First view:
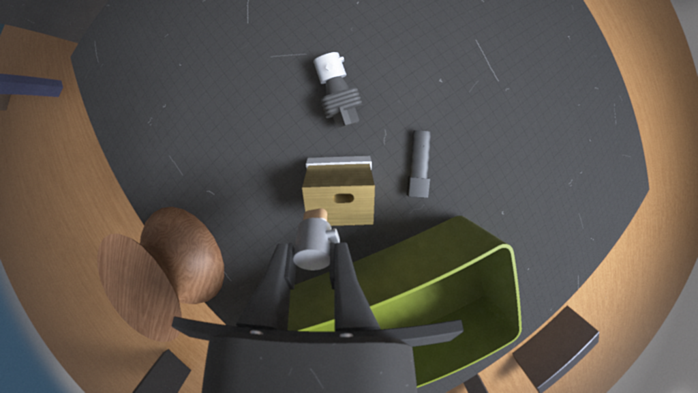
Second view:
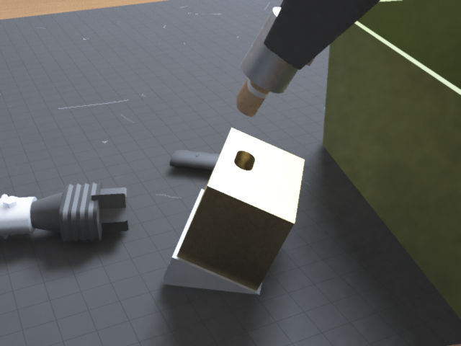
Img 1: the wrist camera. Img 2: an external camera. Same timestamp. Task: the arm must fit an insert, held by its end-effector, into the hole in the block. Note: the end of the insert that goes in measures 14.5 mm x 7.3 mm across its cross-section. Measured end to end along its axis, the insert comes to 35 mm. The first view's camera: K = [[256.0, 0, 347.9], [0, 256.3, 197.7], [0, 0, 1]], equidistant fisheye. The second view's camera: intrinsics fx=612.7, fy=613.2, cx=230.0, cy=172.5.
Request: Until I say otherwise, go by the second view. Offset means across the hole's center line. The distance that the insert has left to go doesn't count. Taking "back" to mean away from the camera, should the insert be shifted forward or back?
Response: back

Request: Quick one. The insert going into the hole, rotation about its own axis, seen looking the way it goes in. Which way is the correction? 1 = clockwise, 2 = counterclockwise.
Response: 1

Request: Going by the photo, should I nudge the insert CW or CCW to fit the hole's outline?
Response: Nudge it 10.5° CW.

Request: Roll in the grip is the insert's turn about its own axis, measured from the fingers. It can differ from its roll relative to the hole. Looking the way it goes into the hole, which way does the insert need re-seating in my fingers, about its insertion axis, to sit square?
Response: Clockwise

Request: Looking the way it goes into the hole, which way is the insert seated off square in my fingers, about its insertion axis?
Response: Counterclockwise

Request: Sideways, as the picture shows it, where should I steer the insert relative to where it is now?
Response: Further right

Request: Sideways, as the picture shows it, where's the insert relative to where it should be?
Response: Too far left

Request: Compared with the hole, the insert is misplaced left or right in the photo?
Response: Left

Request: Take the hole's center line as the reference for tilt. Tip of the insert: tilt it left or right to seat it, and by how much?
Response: Right by 7.0°
